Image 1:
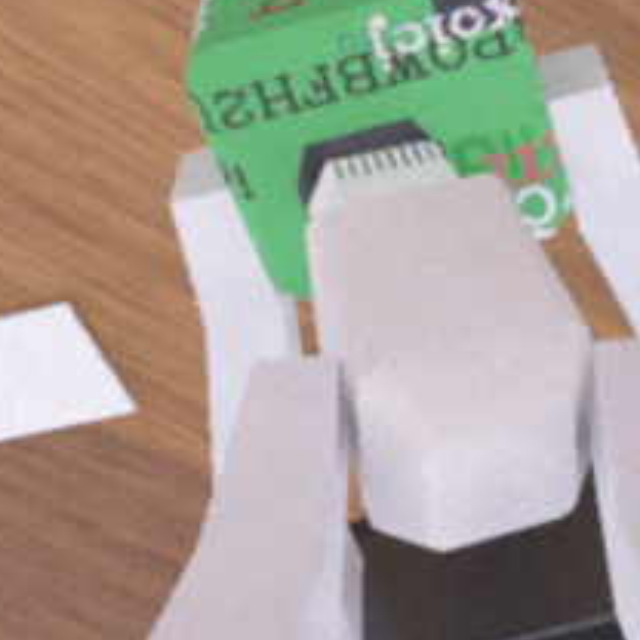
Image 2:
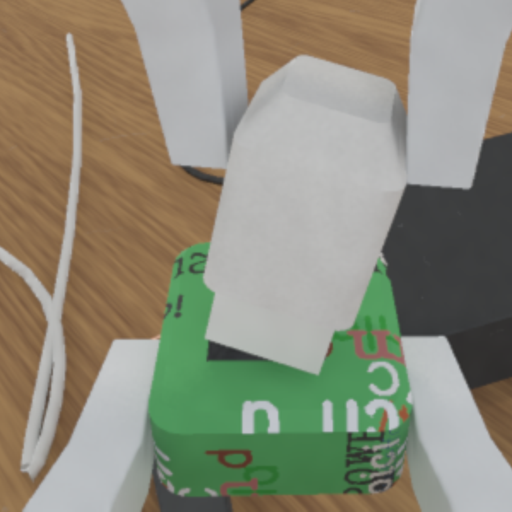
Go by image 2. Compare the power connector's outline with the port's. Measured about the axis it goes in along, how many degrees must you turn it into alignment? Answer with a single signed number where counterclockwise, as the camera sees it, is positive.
+13 degrees
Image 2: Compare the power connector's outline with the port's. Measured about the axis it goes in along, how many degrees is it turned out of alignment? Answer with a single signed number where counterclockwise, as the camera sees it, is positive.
-13 degrees
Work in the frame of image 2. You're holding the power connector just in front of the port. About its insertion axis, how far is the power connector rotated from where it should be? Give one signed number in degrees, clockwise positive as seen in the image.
+13°
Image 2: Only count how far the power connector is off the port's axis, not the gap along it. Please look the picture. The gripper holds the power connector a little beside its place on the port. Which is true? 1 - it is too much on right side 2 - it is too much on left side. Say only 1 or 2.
1
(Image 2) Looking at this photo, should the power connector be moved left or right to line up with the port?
It should be moved left.
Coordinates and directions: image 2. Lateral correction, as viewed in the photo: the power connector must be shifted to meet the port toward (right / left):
Left
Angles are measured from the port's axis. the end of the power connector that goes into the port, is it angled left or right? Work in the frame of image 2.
left
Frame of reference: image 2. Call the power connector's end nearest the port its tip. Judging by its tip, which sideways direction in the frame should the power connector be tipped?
Right
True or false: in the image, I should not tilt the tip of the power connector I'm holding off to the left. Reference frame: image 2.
True
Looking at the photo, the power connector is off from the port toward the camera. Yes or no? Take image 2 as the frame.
Yes
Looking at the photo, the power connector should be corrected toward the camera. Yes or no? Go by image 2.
No
